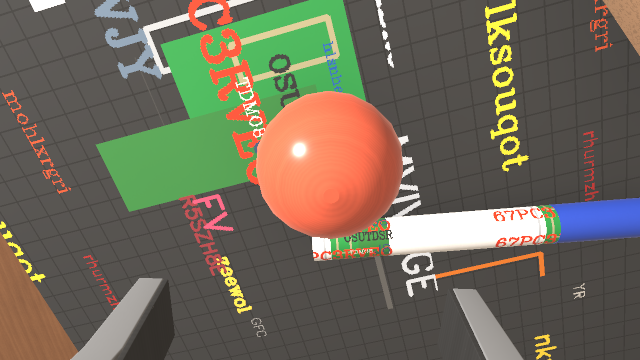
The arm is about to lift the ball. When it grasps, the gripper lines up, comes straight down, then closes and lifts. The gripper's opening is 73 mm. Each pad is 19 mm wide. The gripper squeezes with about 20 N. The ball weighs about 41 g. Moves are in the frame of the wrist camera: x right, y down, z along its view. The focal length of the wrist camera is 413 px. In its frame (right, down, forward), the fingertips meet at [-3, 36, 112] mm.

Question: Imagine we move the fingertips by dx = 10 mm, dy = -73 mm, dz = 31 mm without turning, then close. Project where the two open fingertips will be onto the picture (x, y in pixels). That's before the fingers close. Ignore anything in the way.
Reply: [234, 67] and [445, 76]

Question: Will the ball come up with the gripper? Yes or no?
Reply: No

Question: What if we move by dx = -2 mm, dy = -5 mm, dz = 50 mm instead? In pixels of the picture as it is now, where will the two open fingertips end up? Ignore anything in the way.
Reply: [213, 254] and [400, 261]

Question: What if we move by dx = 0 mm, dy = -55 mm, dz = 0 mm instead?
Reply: [172, 101] and [442, 113]
